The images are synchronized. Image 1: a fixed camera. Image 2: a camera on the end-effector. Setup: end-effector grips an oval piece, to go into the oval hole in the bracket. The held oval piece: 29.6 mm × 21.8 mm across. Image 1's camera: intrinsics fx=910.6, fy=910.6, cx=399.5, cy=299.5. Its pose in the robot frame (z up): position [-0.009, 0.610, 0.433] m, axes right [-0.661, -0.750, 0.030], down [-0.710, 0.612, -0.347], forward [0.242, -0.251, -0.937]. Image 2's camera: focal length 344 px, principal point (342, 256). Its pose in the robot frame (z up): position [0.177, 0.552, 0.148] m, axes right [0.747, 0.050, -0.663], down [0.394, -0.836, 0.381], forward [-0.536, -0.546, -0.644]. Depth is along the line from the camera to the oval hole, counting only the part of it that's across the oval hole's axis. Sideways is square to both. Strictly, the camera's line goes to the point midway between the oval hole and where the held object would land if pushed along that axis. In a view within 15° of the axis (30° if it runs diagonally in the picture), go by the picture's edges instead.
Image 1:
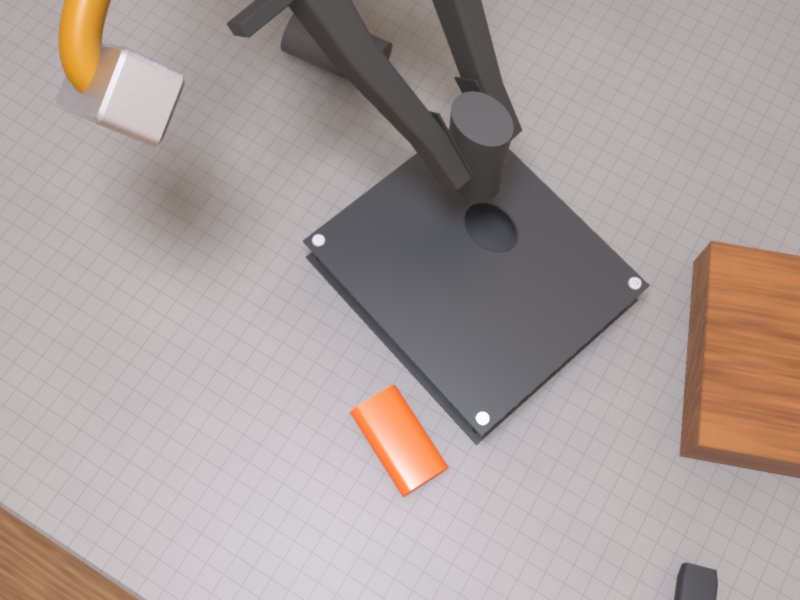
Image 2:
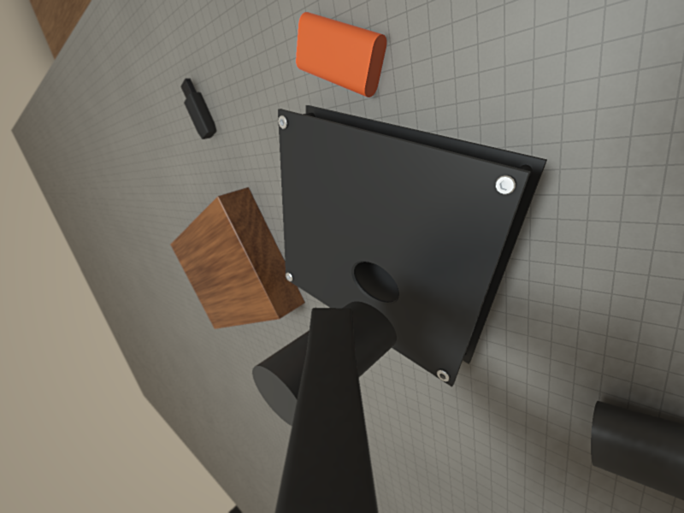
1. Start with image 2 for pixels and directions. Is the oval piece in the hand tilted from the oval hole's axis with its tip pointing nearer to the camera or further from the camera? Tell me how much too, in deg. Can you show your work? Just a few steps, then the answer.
If it were straight, the oval piece would be seen about 53° from end-on
It's seen about 50° from end-on
Its tail end leans 53 - 50 = 3° nearer to the camera, so its tip points further from the camera
So: further, 3°
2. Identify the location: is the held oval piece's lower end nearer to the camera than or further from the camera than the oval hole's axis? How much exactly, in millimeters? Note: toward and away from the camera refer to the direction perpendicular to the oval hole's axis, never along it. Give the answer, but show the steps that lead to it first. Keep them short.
Image 2: tip at (369, 324), oval hole at (374, 282)
Image 1: tip at (472, 176), oval hole at (490, 225)
Let g be the gap along the axis, d the offset away from image 2's camera, and s the offset downward in image 2
s ≈ 14.9 mm
In image 2 it looks 12.9 mm out along the axis: 0.74 g + 0.67 d - 0.04 s = 12.9
In image 1 it looks -14.9 mm across the axis (right is positive): 0.9 d - 0.43 s = -14.9
Solving: g = 26.8 mm, d = -9.4 mm
So: nearer, 9.4 mm
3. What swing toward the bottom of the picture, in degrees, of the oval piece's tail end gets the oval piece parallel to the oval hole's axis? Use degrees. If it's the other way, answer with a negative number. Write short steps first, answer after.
Tip at (369, 324)
50 mm back along its center line: (285, 390)
If it were straight, that would be at (286, 394)
The difference has a component of 3.6 px toward the top of the picture
At about 2.81 px/mm, that's 3.6 / 2.81 = 1.3 mm
Its tail end leans asin(1.3 / 50) = 1° that way, so its tip points toward the bottom of the picture
So: +1
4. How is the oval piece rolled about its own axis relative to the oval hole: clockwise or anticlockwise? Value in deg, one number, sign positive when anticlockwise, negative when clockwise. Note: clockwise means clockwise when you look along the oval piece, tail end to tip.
+3
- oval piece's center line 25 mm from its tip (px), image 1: (476, 151)
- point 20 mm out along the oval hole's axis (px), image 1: (496, 208)
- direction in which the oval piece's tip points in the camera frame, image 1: [0.00, 0.32, 0.95]
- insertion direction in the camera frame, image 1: [-0.03, 0.35, 0.94]
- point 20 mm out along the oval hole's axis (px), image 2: (349, 300)
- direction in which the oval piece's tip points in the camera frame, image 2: [0.66, -0.34, 0.67]
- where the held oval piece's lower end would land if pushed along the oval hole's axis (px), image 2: (401, 298)
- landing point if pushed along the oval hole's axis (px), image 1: (467, 201)
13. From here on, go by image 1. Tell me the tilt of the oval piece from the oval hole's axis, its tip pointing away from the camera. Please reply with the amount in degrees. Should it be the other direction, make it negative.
+2
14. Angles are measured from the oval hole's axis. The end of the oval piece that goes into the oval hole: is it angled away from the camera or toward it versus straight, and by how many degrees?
Away from the camera, 2°
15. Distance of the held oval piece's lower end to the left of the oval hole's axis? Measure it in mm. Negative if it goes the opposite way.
+14.6
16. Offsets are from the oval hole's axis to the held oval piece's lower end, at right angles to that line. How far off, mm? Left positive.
14.6 mm
